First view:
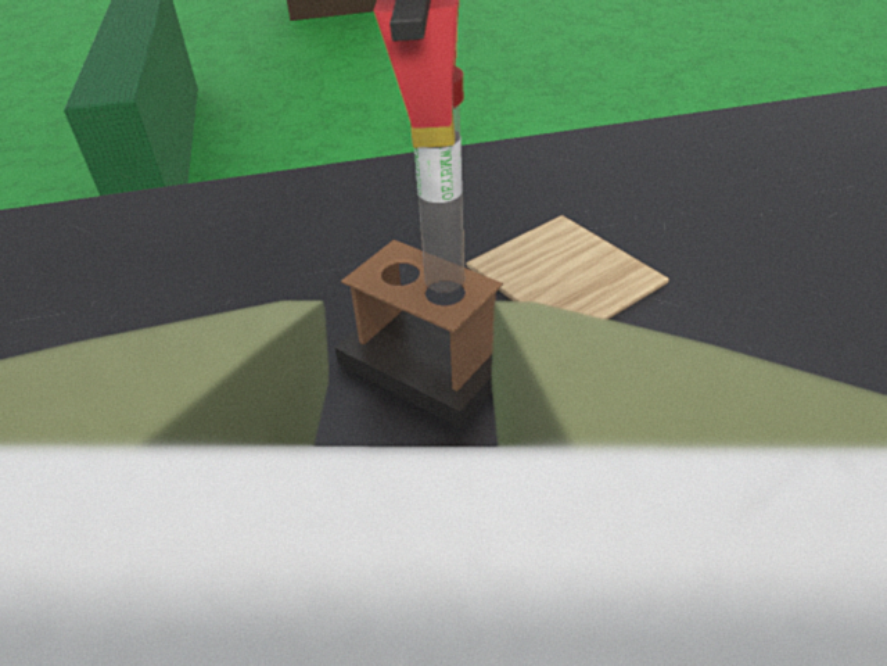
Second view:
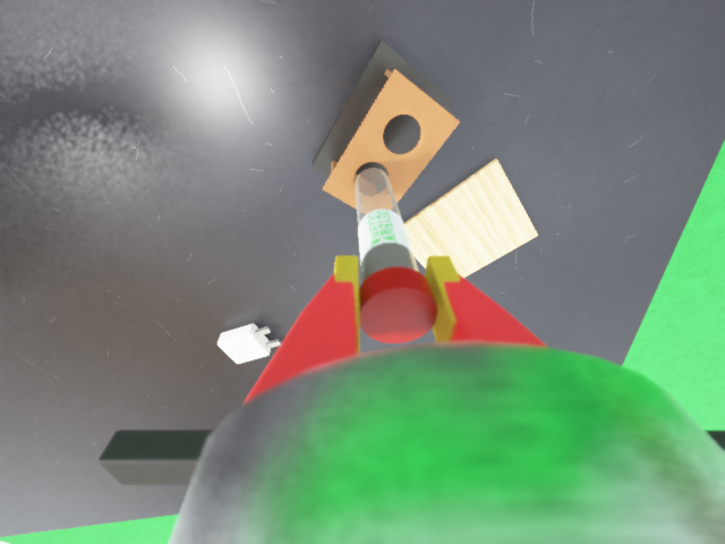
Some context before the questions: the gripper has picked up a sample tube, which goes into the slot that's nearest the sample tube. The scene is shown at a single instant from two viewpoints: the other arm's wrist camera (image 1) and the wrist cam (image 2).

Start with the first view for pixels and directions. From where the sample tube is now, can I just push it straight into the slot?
Yes. It's lined up and straight, so push it straight in.
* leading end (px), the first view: (444, 281)
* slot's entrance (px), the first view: (445, 291)
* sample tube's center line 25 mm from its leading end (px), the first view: (442, 238)
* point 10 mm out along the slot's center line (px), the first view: (444, 275)
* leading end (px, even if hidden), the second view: (372, 184)
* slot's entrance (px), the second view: (371, 179)
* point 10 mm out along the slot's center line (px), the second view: (373, 186)
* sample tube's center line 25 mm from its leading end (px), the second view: (376, 204)
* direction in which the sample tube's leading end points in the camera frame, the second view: [-0.03, -0.61, 0.79]
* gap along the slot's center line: 6 mm
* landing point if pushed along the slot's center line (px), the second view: (371, 180)
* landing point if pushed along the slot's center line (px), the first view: (445, 291)
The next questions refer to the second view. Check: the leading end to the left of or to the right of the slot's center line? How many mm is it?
0 mm
